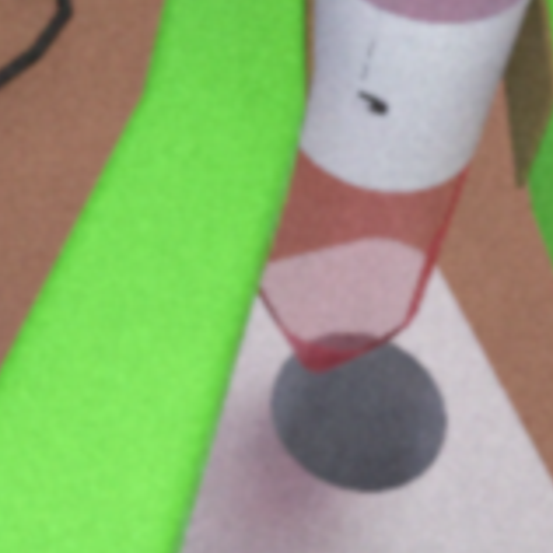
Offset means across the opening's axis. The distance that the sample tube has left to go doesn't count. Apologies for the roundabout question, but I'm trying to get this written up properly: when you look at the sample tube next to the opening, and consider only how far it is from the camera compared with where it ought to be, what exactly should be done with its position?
Move it closer to the camera

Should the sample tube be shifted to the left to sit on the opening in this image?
No

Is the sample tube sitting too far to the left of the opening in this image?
Yes
